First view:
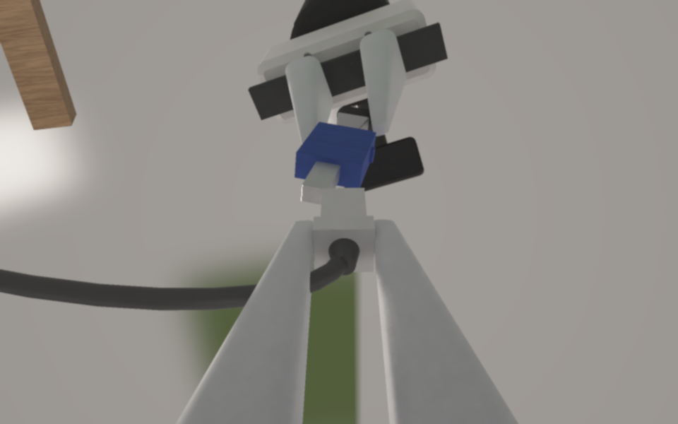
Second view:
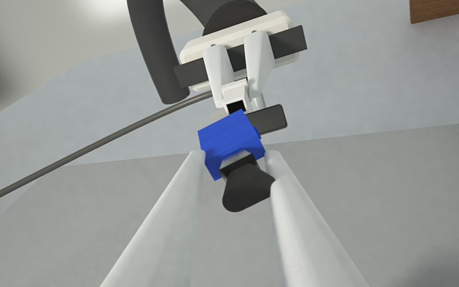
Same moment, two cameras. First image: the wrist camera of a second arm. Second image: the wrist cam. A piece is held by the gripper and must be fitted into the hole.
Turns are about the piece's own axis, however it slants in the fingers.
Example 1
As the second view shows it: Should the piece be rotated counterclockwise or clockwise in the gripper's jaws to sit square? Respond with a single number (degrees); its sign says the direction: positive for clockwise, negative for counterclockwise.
25
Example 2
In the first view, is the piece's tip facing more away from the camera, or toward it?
Toward
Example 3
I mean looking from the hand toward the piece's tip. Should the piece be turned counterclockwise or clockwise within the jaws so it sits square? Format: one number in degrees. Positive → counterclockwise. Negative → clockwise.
-25
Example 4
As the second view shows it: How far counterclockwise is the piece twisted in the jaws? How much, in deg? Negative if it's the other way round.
25
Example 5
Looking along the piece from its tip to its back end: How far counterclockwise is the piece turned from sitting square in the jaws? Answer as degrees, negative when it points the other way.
-25
